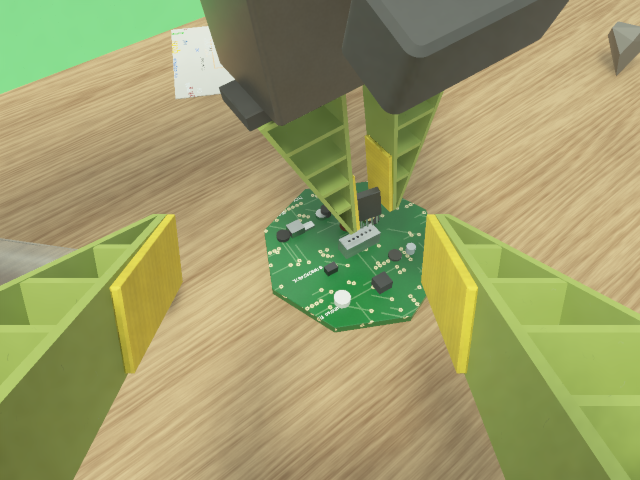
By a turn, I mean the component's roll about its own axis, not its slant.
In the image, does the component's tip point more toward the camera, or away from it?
away

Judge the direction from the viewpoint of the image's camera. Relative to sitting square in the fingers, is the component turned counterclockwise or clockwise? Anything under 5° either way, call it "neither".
clockwise

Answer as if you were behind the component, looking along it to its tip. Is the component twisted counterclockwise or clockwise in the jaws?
clockwise

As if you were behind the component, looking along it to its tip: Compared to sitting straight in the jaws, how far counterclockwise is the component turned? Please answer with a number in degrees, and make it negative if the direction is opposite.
-13
